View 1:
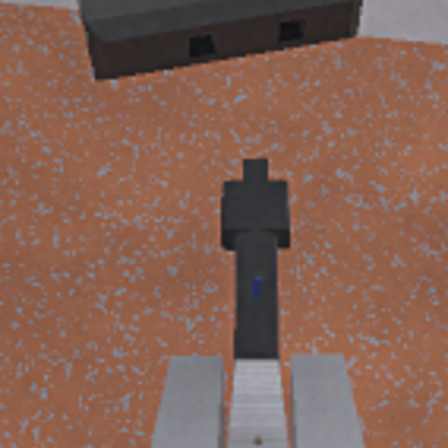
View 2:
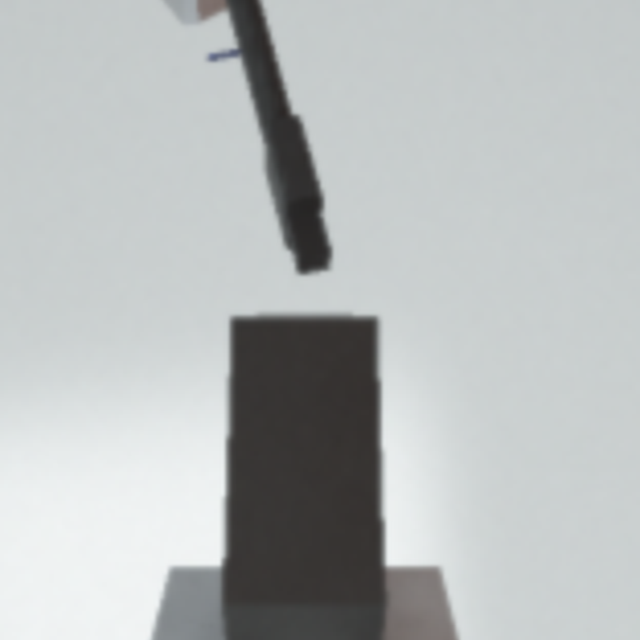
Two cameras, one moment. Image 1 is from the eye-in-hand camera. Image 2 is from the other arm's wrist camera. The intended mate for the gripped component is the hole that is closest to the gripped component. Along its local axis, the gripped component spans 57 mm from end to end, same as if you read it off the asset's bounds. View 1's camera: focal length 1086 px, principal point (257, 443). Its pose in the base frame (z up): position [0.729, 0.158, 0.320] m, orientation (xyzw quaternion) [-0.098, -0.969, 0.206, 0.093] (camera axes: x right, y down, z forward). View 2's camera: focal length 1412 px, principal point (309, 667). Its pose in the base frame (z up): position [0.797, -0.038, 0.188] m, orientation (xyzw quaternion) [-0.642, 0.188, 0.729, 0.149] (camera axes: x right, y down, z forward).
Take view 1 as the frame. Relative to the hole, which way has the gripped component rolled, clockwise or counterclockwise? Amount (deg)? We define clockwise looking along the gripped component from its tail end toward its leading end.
Hard to tell from this view: probably between 23° clockwise and 8° counterclockwise. I'd look again from closer, or from another side.
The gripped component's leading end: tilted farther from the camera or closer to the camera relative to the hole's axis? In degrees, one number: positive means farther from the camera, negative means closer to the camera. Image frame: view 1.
16
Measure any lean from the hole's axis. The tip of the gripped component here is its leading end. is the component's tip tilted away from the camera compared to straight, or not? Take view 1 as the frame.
yes
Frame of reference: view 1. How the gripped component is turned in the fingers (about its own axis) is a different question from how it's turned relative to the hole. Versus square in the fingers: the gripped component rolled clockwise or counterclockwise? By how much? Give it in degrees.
Can't tell exactly from this view: somewhere between 24° clockwise and 7° counterclockwise. I'd look again from closer, or from another side.
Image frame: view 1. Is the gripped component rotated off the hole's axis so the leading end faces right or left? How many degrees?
10° right
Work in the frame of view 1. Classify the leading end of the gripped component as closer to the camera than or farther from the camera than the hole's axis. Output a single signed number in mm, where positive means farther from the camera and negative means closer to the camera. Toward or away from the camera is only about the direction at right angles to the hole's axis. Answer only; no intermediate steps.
1.2
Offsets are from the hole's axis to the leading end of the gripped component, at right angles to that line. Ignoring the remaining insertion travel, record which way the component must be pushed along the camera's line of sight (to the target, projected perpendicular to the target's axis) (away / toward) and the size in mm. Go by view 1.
Toward, 1.2 mm
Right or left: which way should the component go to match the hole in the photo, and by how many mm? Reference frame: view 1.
Left, 2.7 mm
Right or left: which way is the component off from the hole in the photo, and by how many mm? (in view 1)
Right, 2.7 mm
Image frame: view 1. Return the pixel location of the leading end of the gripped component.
(255, 167)
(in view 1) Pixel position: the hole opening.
(202, 46)
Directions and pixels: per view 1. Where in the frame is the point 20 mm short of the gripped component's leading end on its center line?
(256, 271)
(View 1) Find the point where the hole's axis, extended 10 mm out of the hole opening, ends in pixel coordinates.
(217, 100)
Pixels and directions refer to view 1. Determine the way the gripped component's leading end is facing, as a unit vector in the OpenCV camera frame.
[-0.01, -0.81, 0.58]
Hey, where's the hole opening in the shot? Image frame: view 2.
(307, 418)
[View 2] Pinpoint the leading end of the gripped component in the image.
(315, 264)
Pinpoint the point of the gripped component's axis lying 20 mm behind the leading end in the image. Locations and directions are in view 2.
(269, 98)
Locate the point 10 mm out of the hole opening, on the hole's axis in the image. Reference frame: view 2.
(307, 334)
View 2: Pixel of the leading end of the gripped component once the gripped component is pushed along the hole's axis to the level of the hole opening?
(315, 437)
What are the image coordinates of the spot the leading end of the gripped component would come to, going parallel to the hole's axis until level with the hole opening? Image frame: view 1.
(222, 46)
